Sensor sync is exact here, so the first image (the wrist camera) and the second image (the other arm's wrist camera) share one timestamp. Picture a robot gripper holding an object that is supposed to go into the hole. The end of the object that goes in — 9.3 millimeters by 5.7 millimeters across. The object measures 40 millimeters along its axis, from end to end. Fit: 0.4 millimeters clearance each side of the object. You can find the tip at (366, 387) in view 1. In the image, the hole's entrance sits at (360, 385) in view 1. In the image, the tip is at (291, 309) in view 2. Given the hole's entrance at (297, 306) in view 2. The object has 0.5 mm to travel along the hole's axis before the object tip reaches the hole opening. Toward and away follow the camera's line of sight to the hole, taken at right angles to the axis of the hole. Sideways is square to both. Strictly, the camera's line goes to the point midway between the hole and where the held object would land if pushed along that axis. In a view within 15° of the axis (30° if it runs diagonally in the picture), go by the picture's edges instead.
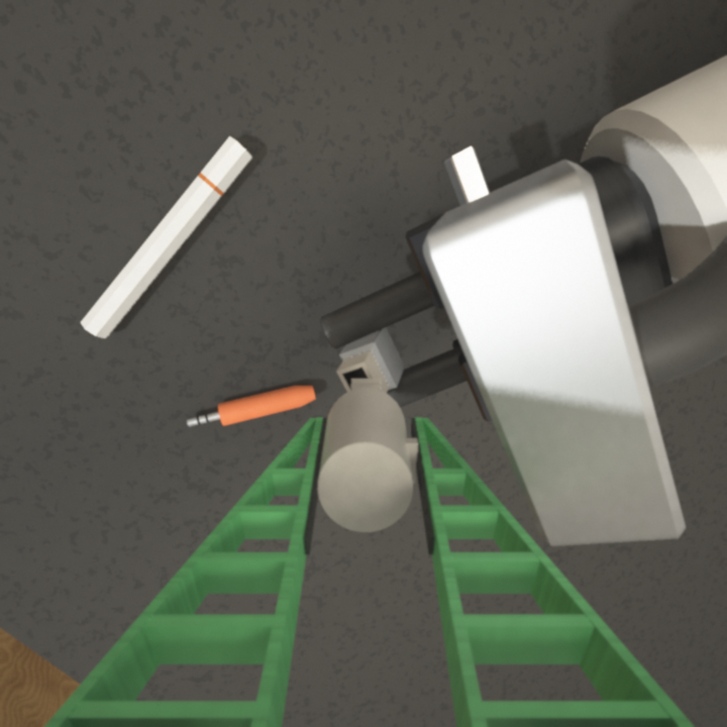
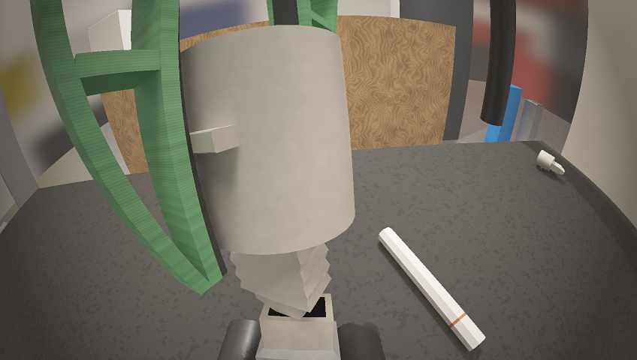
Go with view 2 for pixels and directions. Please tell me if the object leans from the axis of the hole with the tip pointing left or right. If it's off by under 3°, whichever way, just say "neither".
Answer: right
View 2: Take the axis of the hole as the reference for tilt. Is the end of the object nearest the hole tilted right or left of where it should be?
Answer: right
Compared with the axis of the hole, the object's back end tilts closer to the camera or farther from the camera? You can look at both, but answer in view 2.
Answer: closer
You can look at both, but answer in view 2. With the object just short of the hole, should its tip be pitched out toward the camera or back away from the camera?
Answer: Out toward the camera
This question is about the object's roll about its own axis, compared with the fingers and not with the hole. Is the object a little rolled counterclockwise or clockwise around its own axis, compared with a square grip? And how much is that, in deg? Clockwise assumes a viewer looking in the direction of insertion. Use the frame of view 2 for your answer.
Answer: 0.0°
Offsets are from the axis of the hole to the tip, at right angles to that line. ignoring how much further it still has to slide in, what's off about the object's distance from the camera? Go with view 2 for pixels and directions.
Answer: it's too close
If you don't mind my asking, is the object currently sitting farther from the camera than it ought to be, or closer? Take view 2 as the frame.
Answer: closer
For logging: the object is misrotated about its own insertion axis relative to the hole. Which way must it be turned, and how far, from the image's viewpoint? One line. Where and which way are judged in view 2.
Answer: counterclockwise 26.3 degrees
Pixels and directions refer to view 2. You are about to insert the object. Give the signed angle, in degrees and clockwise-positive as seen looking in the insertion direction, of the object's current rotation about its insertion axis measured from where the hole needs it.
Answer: +26.3°
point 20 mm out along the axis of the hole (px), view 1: (338, 426)
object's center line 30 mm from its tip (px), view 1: (365, 458)
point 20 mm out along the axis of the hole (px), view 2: (294, 201)
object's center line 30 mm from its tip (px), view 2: (254, 135)
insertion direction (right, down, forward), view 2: [0.00, 1.00, 0.07]
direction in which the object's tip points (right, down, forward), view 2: [0.11, 0.95, 0.29]
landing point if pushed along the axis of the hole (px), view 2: (291, 311)
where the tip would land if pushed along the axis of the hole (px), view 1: (366, 386)
